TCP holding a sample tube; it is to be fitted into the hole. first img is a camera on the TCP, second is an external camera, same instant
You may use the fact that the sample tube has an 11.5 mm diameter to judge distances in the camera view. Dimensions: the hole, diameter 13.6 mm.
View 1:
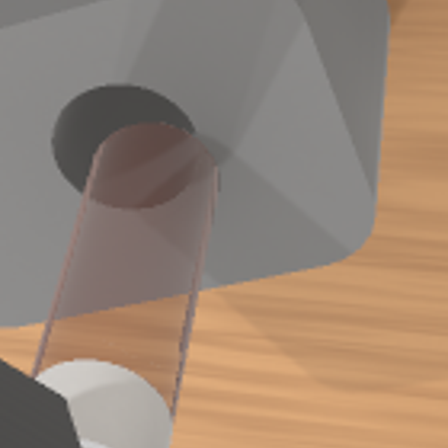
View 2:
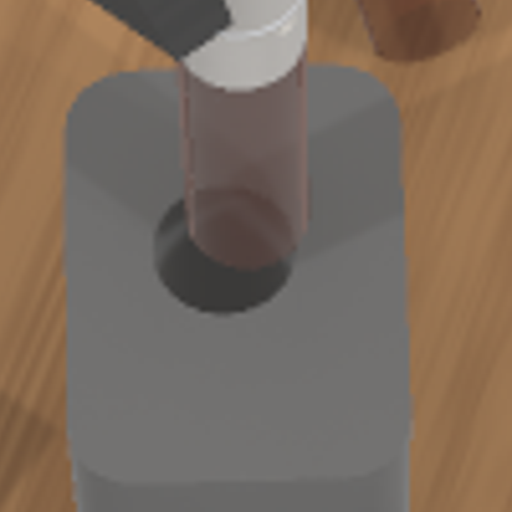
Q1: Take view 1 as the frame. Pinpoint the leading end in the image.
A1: x=156, y=171

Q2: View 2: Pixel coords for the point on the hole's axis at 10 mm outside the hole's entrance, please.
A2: x=221, y=199

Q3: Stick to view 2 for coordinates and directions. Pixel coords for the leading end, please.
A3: x=247, y=218

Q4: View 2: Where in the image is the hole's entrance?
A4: x=224, y=249

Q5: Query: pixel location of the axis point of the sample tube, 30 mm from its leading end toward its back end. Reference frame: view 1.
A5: x=106, y=378

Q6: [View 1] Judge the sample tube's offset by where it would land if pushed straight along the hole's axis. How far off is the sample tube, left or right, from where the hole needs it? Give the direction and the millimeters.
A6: 3.2 mm right

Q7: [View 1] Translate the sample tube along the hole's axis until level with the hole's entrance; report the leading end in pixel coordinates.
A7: x=158, y=162

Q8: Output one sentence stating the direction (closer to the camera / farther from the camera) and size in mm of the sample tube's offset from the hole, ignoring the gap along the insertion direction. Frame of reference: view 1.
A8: The sample tube is 0.6 mm farther from the camera.

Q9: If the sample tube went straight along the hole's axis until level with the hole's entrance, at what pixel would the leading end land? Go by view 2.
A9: x=247, y=226

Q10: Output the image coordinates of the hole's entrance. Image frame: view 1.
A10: x=125, y=148

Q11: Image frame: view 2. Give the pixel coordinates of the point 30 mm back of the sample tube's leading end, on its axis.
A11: x=241, y=60

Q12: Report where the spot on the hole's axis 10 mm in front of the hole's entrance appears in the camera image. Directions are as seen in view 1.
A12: x=108, y=209
